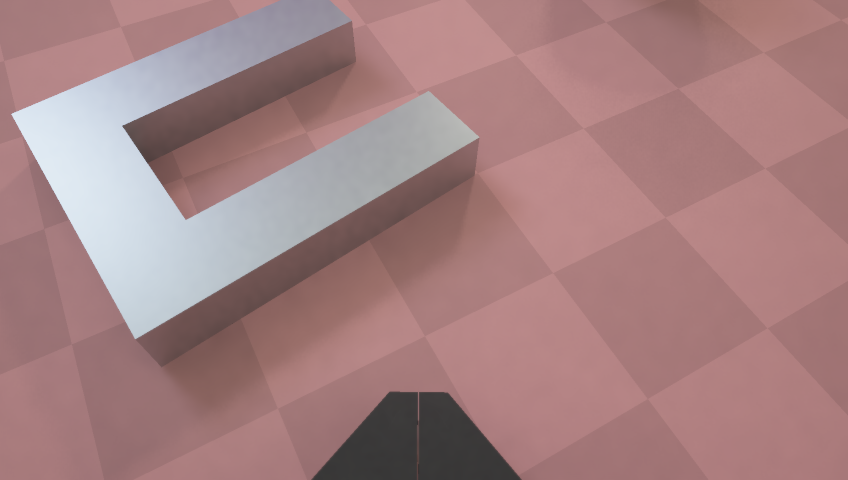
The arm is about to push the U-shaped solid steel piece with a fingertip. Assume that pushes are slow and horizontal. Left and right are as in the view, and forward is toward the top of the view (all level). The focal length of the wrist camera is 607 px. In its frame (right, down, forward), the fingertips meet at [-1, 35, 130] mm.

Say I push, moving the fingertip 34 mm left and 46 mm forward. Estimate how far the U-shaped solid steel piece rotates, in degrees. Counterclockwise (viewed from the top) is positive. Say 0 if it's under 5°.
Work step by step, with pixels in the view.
The push goes from [418, 401] to [284, 225].
In the view, it goes mostly up.
The center of mass is at [230, 155].
The push's line passes through the center of mass.
Pushing up, through the center of mass, slides it with almost no turn.
Answer: 0

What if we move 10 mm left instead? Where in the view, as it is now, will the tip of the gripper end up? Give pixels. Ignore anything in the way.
[373, 401]

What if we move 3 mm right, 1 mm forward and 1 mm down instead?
[430, 397]

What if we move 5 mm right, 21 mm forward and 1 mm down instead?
[440, 314]

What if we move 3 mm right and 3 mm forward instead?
[431, 387]
